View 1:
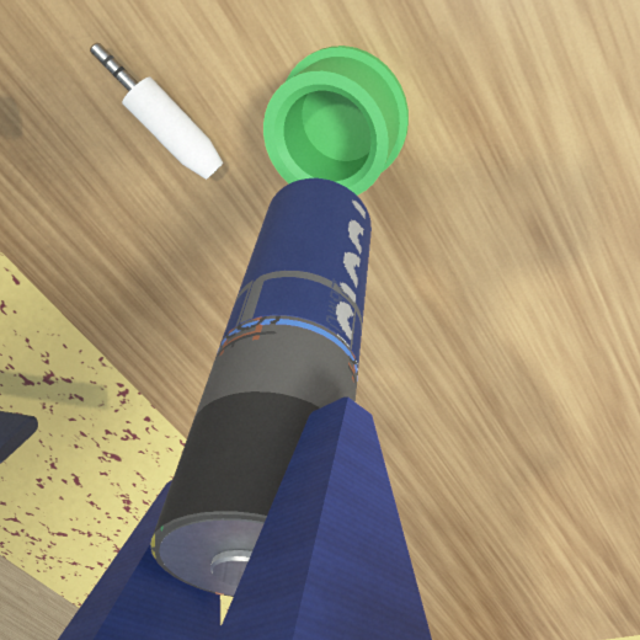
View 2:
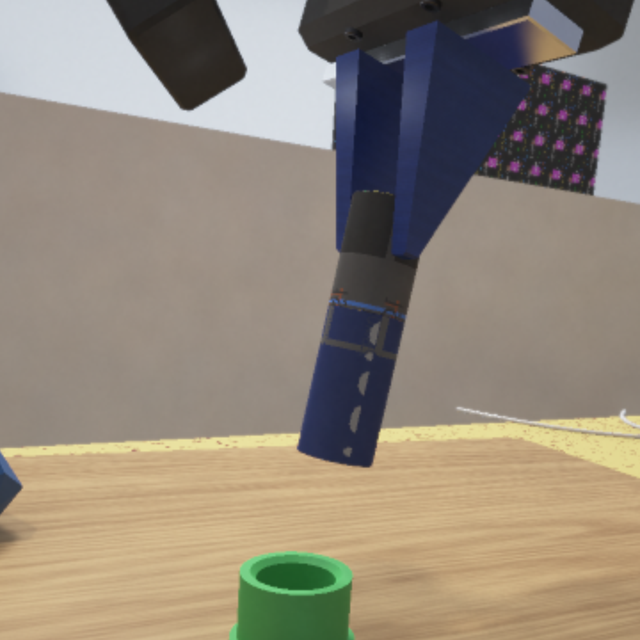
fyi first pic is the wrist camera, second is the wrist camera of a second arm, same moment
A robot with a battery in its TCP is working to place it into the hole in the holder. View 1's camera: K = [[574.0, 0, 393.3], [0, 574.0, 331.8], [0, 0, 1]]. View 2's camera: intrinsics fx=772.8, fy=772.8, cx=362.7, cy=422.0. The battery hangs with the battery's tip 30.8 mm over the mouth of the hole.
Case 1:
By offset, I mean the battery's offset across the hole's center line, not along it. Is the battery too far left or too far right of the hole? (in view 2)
right
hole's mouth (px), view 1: (325,140)
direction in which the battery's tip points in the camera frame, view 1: [0.02, -0.68, 0.73]
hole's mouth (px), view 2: (296,571)
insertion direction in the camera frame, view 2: [-0.07, 0.98, 0.19]
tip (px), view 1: (319,224)
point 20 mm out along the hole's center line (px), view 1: (301,167)
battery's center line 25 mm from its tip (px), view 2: (354,368)
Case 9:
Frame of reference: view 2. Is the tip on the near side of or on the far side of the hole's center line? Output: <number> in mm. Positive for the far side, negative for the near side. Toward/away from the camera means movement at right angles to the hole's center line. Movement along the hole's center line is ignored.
5.4
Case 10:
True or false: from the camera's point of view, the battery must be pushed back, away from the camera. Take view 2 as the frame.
False
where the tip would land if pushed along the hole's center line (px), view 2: (326,565)
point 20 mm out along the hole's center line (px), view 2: (300,500)
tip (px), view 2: (334,458)
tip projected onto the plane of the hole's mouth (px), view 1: (351,172)
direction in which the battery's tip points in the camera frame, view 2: [-0.22, 0.97, 0.06]
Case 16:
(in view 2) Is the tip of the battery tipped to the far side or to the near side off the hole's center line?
near side
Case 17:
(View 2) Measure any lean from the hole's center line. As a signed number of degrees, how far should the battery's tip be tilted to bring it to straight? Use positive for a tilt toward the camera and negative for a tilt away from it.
-7°
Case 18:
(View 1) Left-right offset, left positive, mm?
-6.1 mm
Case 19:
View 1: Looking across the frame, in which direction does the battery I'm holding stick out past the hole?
To the right.
